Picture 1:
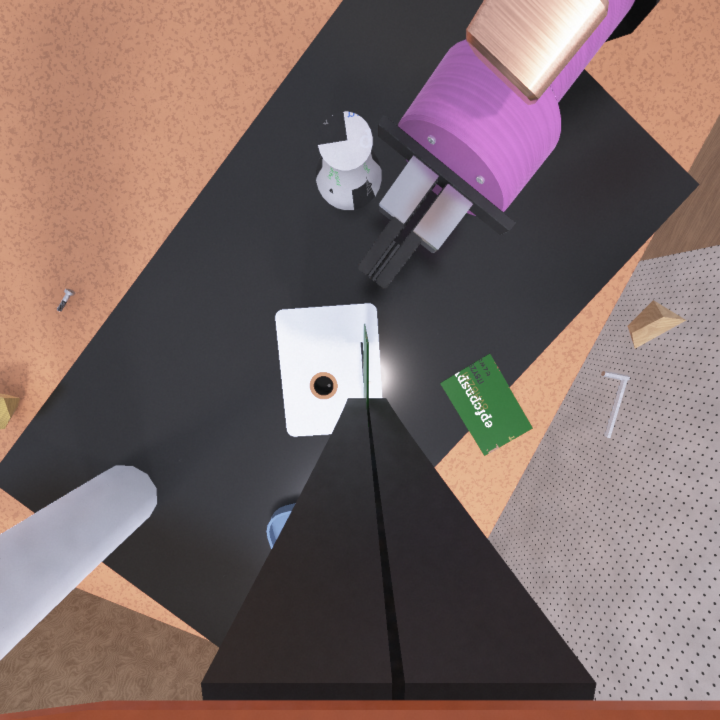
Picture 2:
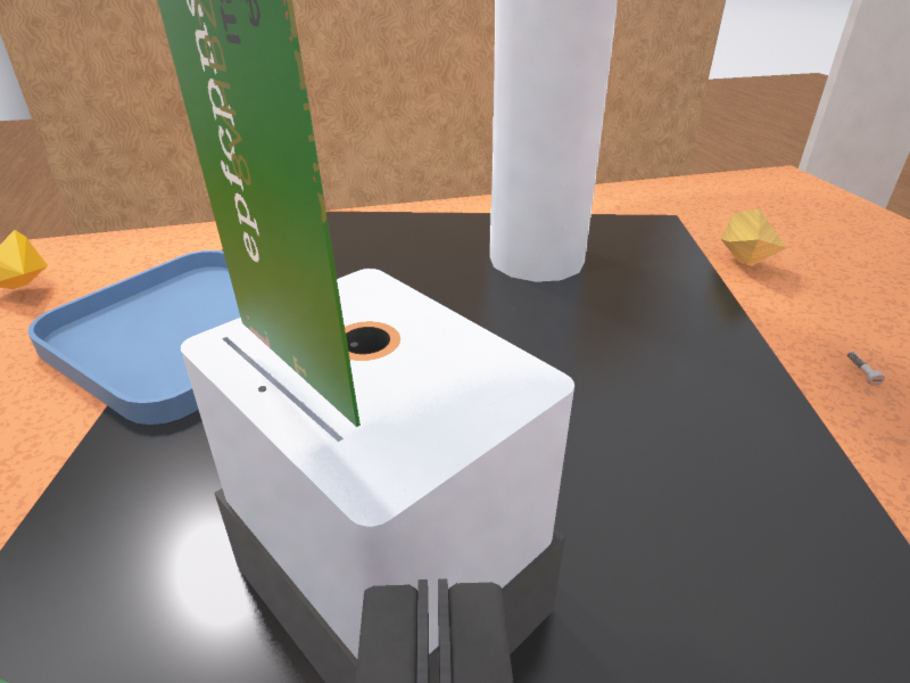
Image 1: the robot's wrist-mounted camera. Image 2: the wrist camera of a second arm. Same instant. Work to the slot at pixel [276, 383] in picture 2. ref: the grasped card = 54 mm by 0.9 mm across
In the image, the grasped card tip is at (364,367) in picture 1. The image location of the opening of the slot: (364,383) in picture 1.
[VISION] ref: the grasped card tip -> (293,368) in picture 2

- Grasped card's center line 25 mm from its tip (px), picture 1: (364,376)
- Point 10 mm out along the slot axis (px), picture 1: (364,386)
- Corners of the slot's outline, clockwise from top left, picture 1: (360,343), (362,343), (368,421), (365,421)
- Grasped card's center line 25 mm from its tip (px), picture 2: (270,265)
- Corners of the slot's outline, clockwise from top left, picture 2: (222,339), (228,337), (341,436), (335,439)
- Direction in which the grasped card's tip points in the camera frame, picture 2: [0.04, 0.85, 0.53]
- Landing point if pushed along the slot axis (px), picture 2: (300,408)
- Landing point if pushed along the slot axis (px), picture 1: (364,364)
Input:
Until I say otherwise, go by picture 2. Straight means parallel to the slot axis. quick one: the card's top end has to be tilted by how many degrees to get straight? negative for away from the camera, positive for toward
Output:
+3.2°
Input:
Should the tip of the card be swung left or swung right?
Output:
It should be swung left.
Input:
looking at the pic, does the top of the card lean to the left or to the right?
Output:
left
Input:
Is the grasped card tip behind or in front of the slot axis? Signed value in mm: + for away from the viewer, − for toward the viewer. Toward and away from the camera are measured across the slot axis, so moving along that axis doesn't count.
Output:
-12
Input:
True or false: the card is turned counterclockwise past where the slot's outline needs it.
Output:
False
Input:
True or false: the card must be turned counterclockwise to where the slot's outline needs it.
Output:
True
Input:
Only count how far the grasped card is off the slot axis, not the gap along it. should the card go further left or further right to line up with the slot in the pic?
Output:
further left
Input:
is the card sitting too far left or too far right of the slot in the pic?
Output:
too far right
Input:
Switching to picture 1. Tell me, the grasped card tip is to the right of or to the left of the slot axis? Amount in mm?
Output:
0 mm
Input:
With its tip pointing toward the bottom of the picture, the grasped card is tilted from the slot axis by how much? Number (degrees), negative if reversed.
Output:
-3.6
